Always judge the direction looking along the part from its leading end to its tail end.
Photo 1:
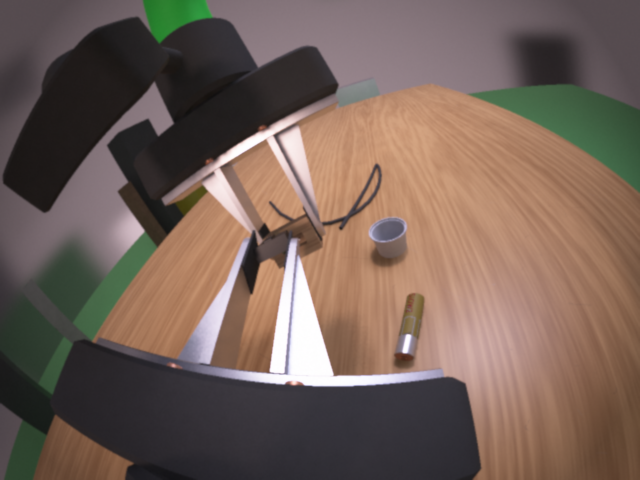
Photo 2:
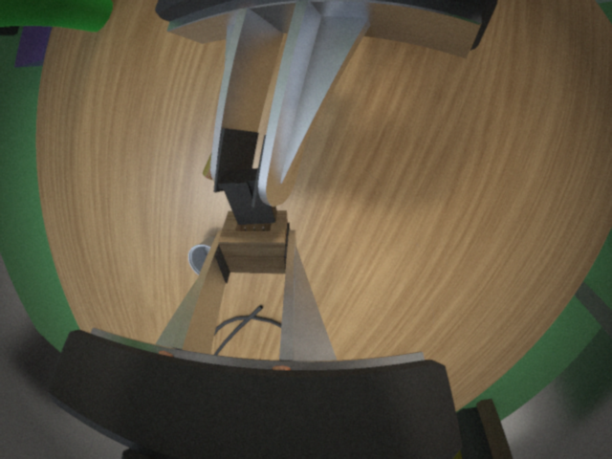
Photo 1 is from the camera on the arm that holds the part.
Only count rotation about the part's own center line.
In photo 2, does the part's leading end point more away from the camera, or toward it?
Away
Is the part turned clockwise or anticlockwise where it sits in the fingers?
Clockwise
